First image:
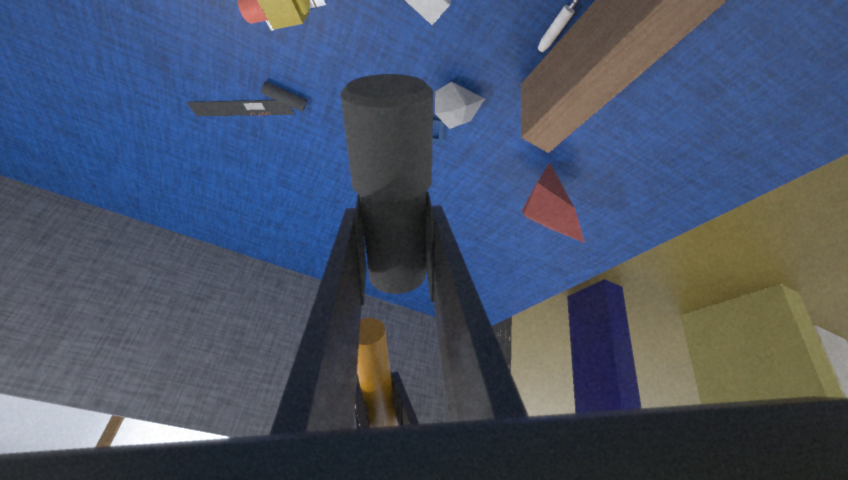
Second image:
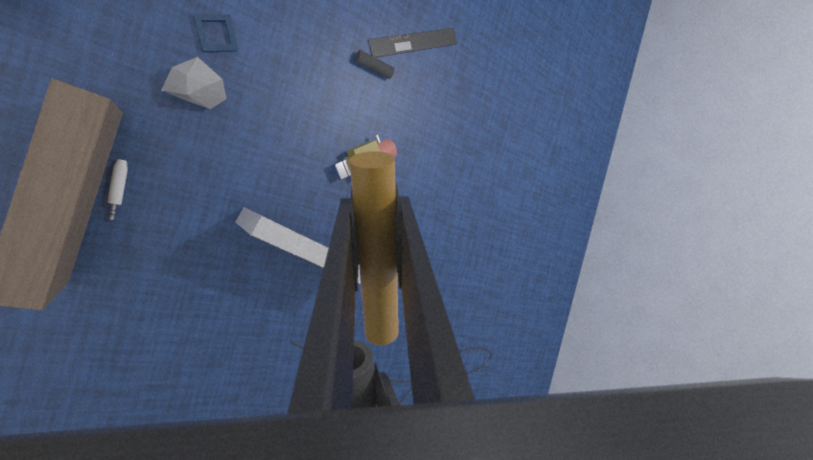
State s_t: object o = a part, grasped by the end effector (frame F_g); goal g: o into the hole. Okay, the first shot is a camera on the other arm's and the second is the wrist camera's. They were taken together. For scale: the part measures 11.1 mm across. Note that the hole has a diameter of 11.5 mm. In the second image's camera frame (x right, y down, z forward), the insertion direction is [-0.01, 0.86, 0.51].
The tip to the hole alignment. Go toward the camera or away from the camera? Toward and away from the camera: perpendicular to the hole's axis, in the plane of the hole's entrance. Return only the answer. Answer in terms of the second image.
away

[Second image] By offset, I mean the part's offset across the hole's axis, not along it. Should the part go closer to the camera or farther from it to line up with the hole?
Farther

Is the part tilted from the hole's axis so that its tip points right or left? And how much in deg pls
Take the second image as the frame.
right, 1°
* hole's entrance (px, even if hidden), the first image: (397, 274)
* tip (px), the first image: (367, 330)
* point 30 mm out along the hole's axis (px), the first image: (401, 337)
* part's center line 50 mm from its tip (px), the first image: (381, 416)
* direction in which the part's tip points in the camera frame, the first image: [-0.02, -0.80, -0.59]
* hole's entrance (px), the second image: (349, 357)
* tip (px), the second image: (381, 332)
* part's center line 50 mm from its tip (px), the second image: (374, 197)
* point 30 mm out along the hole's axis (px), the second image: (342, 293)
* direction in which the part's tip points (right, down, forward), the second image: [0.00, 0.85, 0.53]
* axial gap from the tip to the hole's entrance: 16 mm
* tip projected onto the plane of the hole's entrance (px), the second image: (382, 365)
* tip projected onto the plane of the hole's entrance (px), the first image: (362, 294)
